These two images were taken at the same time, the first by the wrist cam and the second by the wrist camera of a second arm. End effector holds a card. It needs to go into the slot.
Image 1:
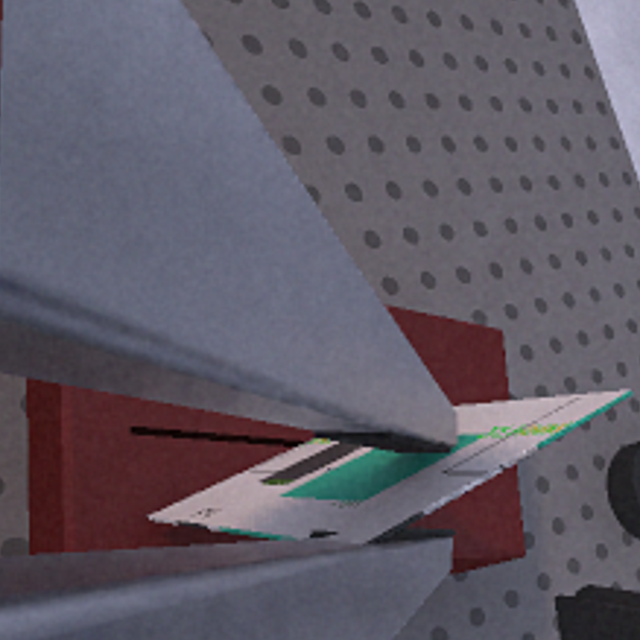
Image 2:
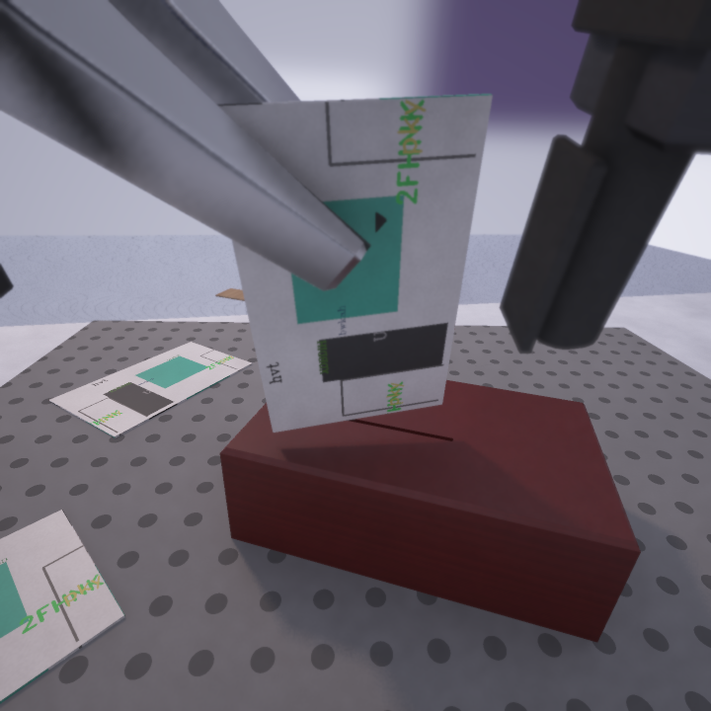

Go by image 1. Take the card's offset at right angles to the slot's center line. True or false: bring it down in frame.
False
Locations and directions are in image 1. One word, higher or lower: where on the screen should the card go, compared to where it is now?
higher
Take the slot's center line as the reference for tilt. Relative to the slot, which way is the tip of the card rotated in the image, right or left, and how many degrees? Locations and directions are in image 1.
Left, 3 degrees
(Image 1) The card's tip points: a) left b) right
a
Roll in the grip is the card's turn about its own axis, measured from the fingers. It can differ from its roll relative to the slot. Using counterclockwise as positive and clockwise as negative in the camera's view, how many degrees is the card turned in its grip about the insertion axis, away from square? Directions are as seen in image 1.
+28°
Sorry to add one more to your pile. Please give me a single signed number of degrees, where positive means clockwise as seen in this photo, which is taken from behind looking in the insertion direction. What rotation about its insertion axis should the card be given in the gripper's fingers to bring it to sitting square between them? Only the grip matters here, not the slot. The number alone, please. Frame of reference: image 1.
28
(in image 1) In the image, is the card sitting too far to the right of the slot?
No
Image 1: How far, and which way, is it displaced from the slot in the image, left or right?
1 mm left
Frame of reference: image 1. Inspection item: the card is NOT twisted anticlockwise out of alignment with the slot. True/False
False
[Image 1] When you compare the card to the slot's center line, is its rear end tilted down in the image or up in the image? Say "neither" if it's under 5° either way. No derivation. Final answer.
Down
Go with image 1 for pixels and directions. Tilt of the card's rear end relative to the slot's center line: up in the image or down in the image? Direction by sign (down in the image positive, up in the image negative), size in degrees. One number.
13
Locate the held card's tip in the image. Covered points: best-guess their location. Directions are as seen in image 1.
(268, 462)
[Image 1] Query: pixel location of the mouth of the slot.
(263, 441)
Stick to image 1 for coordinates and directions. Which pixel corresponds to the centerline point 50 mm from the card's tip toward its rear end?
(386, 461)
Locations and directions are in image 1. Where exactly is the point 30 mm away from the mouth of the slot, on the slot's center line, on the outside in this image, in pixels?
(321, 403)
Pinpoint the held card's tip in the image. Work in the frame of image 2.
(360, 417)
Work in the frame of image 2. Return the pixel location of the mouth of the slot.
(369, 423)
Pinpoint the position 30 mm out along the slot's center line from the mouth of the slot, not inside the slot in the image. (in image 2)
(374, 341)
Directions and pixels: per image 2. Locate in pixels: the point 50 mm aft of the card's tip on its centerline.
(358, 274)
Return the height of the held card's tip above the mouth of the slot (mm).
6 mm
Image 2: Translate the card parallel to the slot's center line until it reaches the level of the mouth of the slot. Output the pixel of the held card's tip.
(359, 434)
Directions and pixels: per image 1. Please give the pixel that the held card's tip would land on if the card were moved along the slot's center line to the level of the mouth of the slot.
(257, 469)
